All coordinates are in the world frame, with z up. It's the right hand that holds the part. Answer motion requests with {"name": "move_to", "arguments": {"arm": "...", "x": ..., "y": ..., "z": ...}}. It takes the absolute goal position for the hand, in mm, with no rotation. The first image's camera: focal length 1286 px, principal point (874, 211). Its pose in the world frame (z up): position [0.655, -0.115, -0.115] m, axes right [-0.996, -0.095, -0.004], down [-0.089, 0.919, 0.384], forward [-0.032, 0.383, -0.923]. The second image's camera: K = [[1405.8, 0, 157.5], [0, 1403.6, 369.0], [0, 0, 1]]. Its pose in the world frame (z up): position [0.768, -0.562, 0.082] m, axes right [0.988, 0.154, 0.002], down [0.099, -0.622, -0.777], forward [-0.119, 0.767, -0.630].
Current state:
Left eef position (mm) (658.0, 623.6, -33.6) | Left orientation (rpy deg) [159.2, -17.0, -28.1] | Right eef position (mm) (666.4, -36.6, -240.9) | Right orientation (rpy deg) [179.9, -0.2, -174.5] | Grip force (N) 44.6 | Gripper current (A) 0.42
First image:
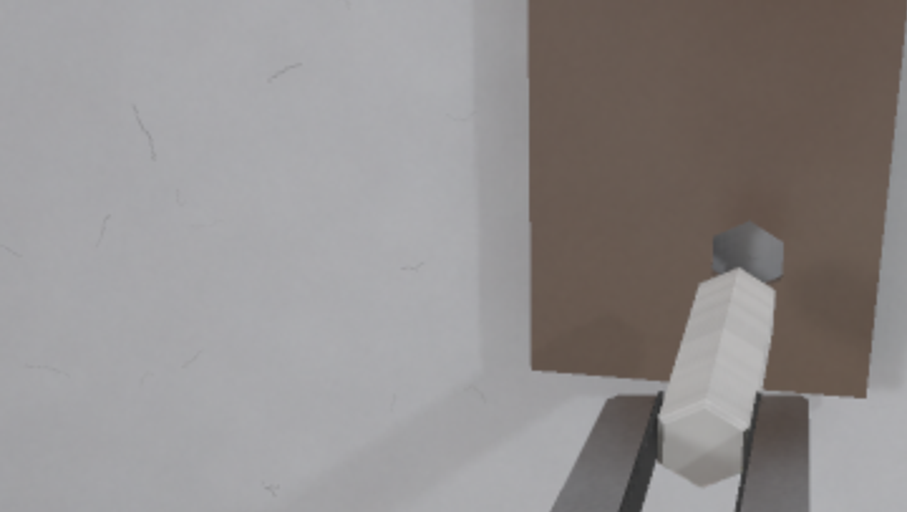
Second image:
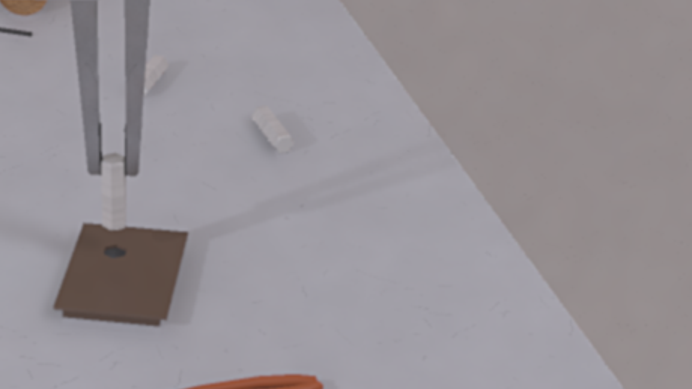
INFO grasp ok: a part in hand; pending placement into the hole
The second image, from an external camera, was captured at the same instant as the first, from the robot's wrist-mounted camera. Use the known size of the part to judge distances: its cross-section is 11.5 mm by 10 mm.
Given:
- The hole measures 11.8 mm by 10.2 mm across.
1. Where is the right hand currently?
(666.4, -36.6, -240.9)

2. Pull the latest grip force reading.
44.6 N

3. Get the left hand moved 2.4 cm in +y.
{"name": "move_to", "arguments": {"arm": "left", "x": 658.0, "y": 647.6, "z": -33.6}}

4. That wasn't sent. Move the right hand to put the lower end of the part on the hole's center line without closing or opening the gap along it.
{"name": "move_to", "arguments": {"arm": "right", "x": 666.4, "y": -36.6, "z": -240.9}}
